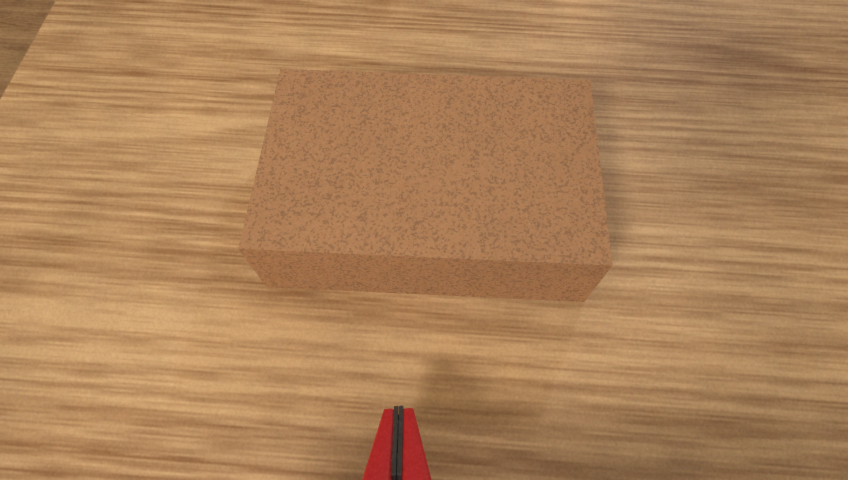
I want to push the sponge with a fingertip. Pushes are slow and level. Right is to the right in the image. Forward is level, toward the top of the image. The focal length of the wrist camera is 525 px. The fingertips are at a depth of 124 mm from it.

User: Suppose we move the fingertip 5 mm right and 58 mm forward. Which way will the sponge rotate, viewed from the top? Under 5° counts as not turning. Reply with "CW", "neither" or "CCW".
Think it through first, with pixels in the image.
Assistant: The push goes from (400, 428) to (423, 214).
In the image, it goes mostly up.
The center of mass is at (429, 183).
The push's line passes through the center of mass.
Pushing up, through the center of mass, slides it with almost no turn.
Answer: neither
